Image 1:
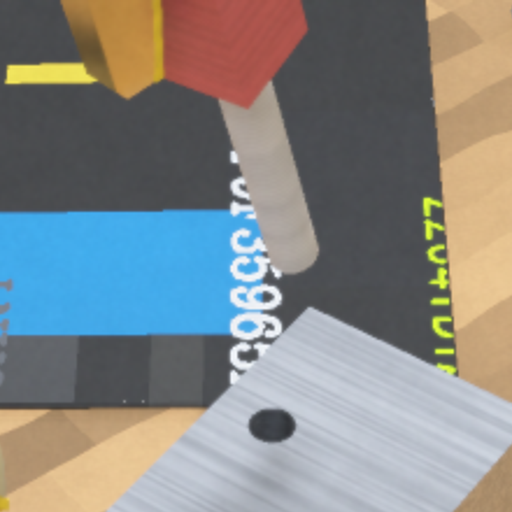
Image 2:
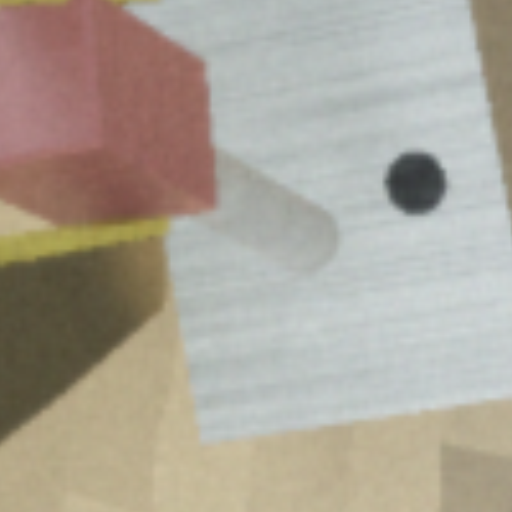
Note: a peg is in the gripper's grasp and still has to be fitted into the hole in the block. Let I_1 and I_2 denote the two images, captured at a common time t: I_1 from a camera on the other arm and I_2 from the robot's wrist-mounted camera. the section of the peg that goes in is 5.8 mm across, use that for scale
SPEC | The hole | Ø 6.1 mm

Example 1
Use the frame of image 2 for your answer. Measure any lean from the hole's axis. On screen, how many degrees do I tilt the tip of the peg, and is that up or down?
15°, up
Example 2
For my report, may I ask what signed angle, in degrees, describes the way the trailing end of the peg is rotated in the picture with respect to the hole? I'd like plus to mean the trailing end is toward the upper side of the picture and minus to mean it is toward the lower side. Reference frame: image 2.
+15°
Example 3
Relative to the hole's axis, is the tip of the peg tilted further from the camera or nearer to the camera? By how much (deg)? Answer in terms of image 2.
4° further
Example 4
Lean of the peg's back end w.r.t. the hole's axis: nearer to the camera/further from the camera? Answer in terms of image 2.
Nearer
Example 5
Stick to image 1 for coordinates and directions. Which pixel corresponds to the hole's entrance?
[272, 425]
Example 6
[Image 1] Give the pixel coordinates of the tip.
[294, 256]
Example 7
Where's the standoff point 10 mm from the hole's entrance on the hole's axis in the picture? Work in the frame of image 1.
[273, 368]
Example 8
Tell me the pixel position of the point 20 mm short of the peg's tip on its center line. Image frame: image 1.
[260, 143]
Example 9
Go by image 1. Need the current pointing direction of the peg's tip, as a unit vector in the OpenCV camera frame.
[0.26, 0.43, 0.87]
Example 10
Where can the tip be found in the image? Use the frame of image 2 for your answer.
[309, 241]
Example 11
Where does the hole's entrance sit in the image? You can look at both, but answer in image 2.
[415, 183]
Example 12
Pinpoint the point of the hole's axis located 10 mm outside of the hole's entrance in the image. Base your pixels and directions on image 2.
[377, 189]
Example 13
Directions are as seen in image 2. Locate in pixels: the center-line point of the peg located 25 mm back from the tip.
[190, 175]
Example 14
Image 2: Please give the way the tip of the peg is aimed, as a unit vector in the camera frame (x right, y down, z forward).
[0.36, 0.31, 0.88]
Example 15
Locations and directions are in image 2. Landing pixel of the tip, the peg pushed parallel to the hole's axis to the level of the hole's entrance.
[416, 218]
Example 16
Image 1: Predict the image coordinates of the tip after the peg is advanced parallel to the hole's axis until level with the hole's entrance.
[290, 411]
